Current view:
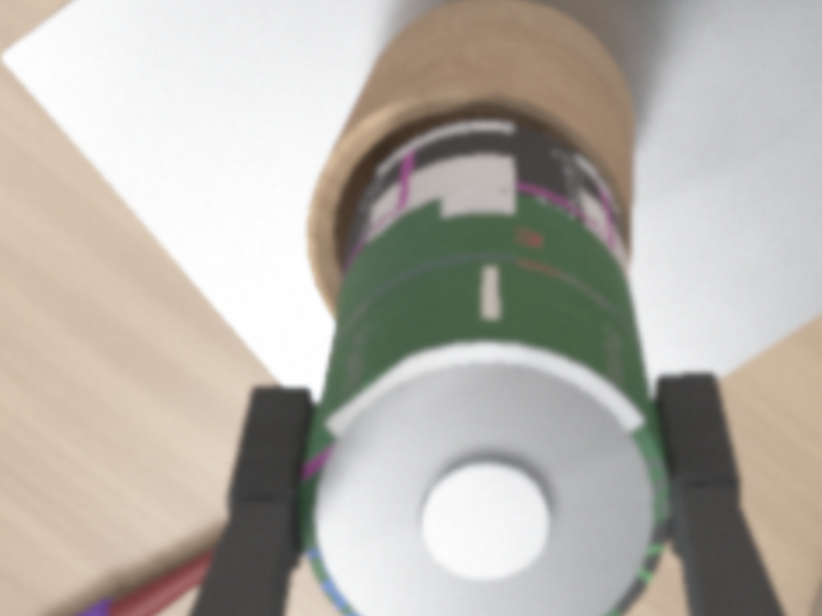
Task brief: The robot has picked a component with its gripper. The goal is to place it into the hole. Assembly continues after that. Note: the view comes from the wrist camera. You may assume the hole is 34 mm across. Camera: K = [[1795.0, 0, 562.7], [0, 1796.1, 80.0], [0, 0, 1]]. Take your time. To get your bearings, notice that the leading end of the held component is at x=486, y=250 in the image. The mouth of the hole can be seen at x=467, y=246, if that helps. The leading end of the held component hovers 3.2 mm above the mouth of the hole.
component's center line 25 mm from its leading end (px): x=486, y=340
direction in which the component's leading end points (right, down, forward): [-0.04, -0.29, 0.96]
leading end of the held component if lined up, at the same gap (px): x=464, y=256
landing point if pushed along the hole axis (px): x=488, y=240
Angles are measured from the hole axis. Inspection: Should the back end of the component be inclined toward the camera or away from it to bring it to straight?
The back end should be inclined 2.0° away from the camera.
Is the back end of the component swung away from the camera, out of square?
No
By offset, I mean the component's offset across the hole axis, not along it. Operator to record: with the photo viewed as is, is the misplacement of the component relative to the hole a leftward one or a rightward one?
Rightward
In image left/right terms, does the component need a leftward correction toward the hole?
Yes
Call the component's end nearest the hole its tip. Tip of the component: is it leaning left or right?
Left.
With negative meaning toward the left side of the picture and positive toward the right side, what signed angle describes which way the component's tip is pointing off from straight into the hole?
-4.7°
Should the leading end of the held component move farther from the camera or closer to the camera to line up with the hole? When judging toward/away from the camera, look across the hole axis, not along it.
farther
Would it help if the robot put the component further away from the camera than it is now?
Yes
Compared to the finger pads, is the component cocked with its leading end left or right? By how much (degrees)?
0.1° left
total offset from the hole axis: 3 mm
